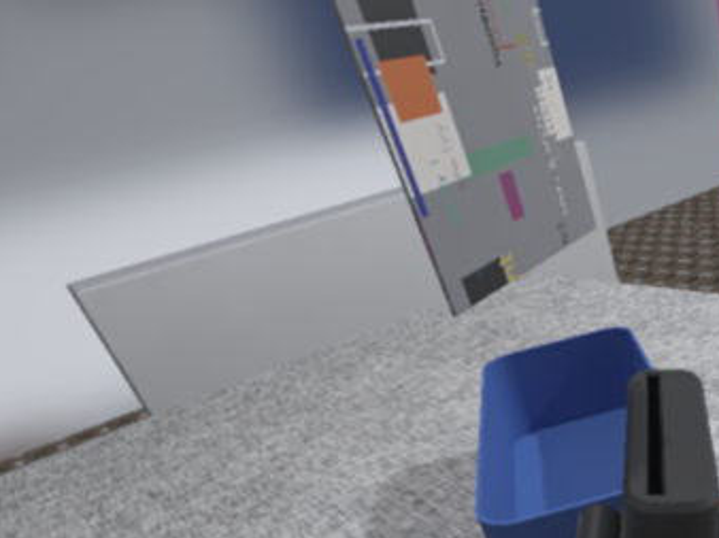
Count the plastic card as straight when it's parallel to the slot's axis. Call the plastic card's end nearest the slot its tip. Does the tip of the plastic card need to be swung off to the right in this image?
No.

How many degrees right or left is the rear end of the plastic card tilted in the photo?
12° left.

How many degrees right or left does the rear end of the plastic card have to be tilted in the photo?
12° right.

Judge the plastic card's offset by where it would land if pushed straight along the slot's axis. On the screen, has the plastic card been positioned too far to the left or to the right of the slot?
It has been positioned too far to the left.

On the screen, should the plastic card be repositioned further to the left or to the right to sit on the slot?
It should be repositioned further to the right.

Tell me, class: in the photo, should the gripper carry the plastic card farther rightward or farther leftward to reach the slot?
It should carry it farther rightward.

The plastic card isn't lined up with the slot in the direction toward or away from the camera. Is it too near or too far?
Too far

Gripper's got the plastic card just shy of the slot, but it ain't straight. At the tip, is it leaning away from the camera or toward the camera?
Toward

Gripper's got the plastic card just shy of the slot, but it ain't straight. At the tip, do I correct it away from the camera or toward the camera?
Away

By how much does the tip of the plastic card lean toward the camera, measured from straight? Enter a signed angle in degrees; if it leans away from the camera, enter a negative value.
2°
